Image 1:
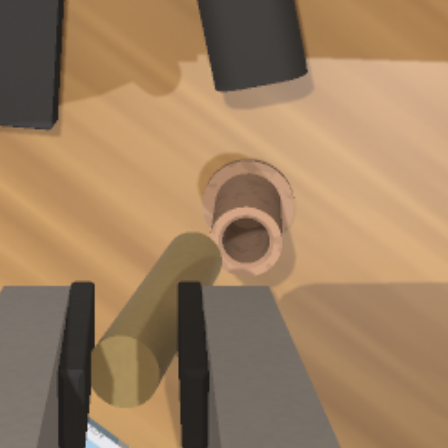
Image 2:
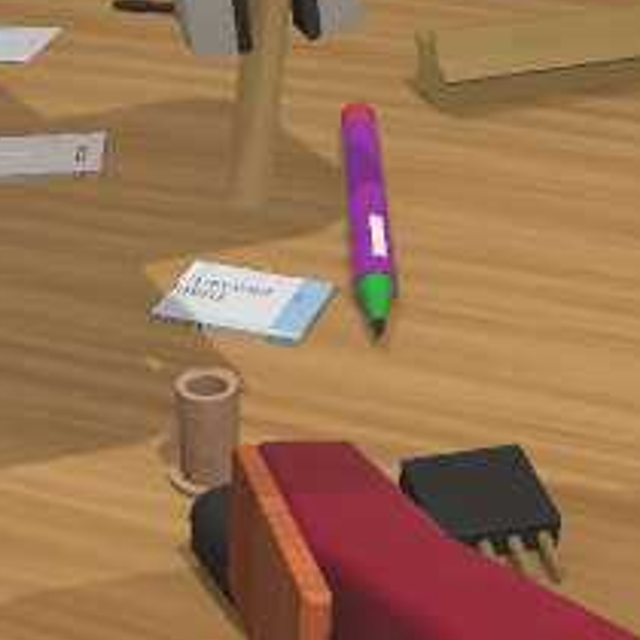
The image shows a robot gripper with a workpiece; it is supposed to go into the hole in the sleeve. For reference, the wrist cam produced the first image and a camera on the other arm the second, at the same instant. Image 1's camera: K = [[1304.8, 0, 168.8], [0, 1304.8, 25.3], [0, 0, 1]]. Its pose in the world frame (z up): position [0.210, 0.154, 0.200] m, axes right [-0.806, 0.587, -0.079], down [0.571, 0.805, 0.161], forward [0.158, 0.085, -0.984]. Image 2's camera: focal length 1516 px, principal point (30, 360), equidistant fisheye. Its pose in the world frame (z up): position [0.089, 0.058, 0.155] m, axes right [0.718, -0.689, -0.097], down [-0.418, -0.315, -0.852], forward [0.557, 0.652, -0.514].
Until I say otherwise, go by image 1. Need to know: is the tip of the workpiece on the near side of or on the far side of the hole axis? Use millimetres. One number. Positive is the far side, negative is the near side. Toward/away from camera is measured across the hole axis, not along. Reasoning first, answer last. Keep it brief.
Image 1: tip at (193, 259), hole at (245, 242)
Image 2: tip at (247, 197), hole at (207, 383)
Let g be the gap along the axis, d the offset away from image 1's camera, and s the offset to the right in image 1
s ≈ -6.3 mm
In image 1 it looks 2.5 mm out along the axis: 0.32 g + 0.95 d + 0.05 s = 2.5
In image 2 it looks 27.4 mm out along the axis: 0.85 g + 0.53 d - 0.06 s = 27.4
Solving: g = 37.9 mm, d = -9.8 mm
Answer: -9.8

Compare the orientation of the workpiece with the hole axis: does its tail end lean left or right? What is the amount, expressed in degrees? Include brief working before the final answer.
Tip at (193, 259)
30 mm back along its center line: (135, 352)
If it were straight, that would be at (174, 370)
The difference has a component of 40.3 px left
At about 10.93 px/mm, that's 40.3 / 10.93 = 3.7 mm
Its tail end leans asin(3.7 / 30) = 7° that way, so its tip points right
Answer: Left, 7°

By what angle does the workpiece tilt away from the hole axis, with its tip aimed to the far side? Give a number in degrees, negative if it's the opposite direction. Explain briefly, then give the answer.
Tip at (193, 259)
30 mm back along its center line: (135, 352)
If it were straight, that would be at (174, 370)
The difference has a component of 12.3 px to the near side
At about 10.3 px/mm, that's 12.3 / 10.3 = 1.2 mm
Its tail end leans asin(1.2 / 30) = 2° that way, so its tip points to the far side
Answer: 2
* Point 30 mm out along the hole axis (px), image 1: (240, 322)
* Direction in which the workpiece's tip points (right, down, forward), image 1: [0.20, -0.11, 0.97]
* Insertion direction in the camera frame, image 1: [0.08, -0.16, 0.98]
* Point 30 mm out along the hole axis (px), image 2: (199, 222)
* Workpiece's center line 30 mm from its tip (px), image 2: (266, 9)
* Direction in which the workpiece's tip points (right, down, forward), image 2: [-0.03, 0.84, 0.55]
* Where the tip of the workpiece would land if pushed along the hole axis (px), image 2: (253, 412)
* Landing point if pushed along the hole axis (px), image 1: (209, 169)
